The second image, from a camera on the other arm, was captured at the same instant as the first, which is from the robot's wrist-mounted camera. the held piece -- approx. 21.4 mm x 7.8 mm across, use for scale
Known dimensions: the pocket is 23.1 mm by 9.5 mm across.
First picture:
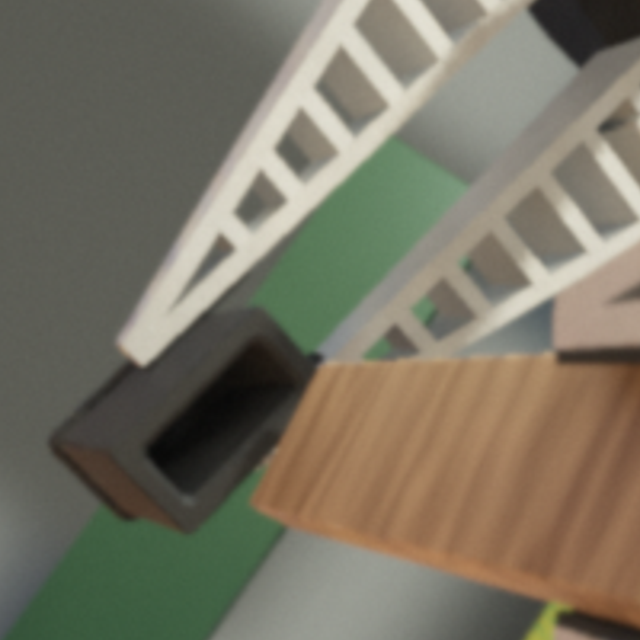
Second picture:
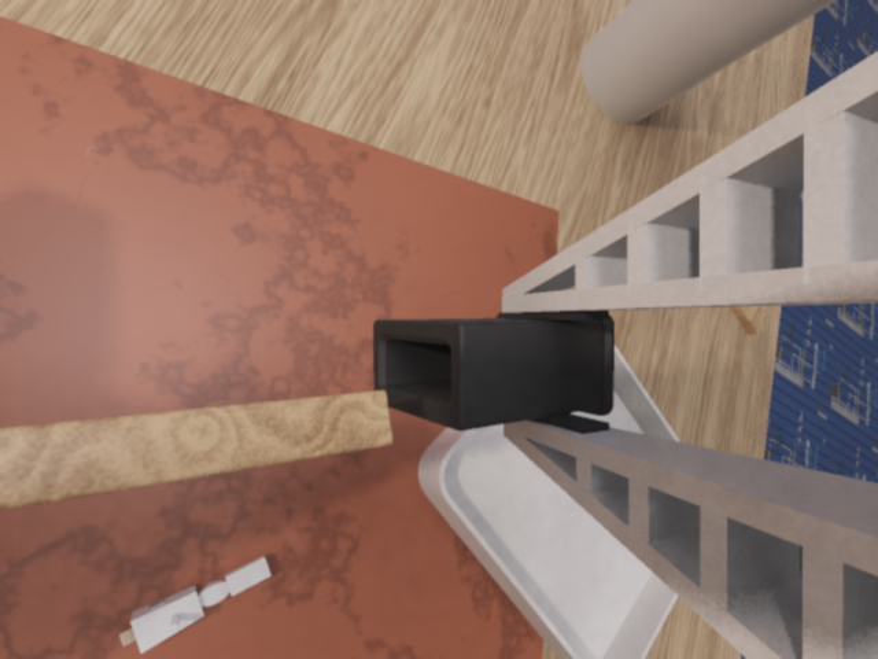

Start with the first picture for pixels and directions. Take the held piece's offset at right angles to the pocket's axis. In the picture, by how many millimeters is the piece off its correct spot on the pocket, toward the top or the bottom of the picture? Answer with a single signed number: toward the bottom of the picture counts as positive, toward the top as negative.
+3 mm
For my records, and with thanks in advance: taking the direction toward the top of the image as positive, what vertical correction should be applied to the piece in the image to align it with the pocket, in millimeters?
+3 mm
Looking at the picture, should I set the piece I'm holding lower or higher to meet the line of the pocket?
higher
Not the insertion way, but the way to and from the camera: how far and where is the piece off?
8 mm too far from the camera
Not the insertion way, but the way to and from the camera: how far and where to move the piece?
8 mm closer to the camera
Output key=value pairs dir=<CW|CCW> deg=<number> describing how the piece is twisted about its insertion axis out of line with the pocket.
dir=CCW deg=17.1
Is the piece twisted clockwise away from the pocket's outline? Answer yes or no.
No
